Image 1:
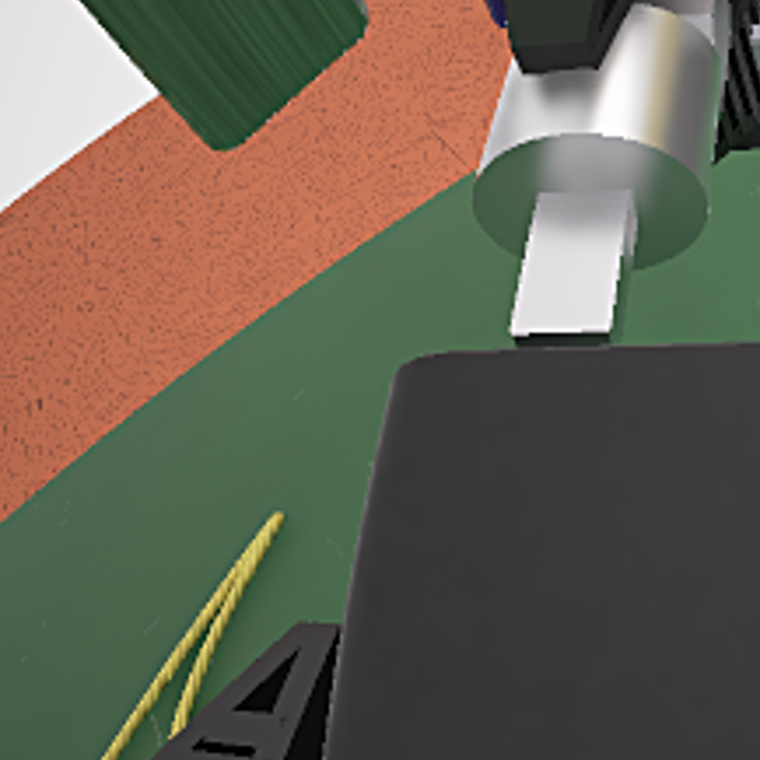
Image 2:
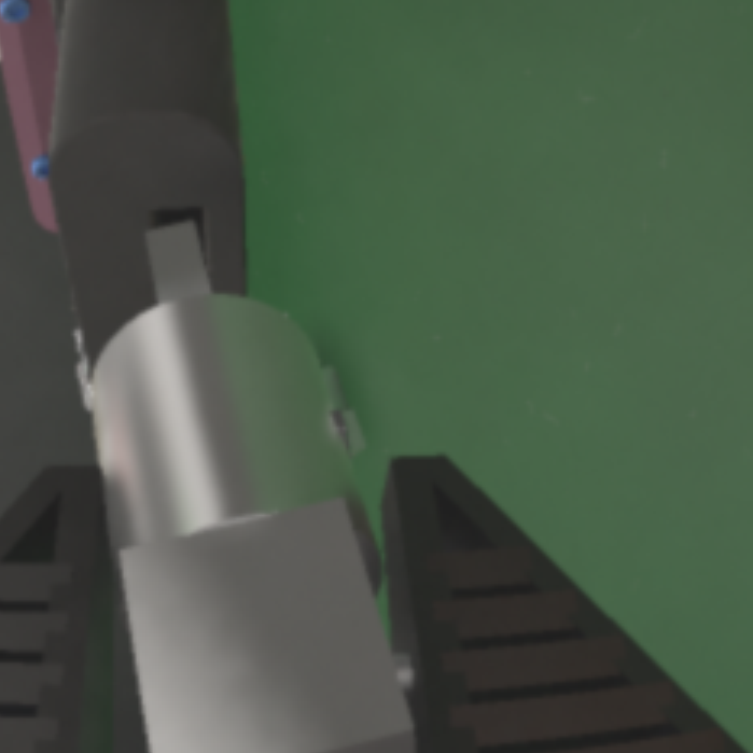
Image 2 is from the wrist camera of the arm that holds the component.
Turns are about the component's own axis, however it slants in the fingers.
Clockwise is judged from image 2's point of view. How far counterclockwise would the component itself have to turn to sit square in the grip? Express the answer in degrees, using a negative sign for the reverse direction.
-7

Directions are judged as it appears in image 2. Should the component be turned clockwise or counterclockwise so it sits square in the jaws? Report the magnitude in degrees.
Clockwise, 7°

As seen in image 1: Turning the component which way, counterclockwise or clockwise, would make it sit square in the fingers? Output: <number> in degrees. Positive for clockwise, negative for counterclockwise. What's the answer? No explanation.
-7
